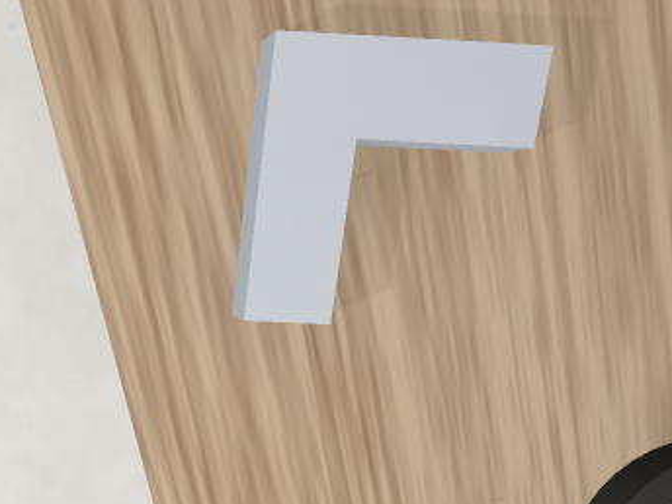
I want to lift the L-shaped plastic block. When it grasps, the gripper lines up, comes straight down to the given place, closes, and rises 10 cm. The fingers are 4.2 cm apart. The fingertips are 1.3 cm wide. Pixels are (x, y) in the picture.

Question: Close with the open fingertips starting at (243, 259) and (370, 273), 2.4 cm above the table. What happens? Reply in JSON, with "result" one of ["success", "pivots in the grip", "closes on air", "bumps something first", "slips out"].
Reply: {"result": "closes on air"}
